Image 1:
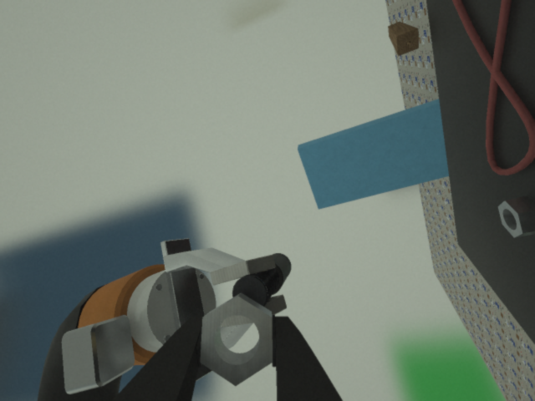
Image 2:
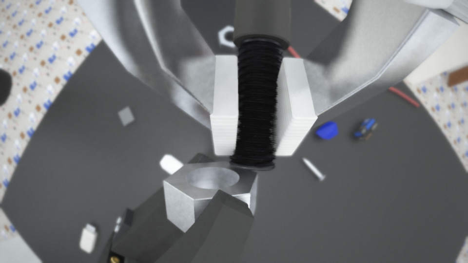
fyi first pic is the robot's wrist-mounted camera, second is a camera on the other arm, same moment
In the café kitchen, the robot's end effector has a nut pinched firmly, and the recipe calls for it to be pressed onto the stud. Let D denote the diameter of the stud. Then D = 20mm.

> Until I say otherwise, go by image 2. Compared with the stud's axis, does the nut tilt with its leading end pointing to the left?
Yes
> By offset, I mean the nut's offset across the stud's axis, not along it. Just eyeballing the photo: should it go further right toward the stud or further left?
It should go further right.
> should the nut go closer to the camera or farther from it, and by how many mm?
farther from the camera, 9 mm
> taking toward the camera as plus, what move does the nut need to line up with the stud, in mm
-9 mm
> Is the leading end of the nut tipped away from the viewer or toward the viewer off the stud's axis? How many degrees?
11° toward
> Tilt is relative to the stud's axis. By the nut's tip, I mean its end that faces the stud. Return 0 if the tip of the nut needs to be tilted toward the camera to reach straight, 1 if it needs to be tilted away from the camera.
1
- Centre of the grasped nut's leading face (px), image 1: (240, 331)
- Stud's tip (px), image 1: (249, 294)
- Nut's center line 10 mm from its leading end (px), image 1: (238, 335)
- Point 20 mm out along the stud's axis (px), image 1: (239, 304)
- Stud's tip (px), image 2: (251, 166)
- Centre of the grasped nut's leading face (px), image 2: (212, 176)
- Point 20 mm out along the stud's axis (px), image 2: (247, 211)
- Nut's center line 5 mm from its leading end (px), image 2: (212, 188)
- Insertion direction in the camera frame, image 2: [0.08, -1.00, -0.02]
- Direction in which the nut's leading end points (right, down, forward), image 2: [0.02, -0.98, -0.21]
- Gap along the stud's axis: 4 mm
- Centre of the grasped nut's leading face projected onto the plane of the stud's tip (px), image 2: (213, 167)
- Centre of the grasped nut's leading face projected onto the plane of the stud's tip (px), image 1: (242, 328)
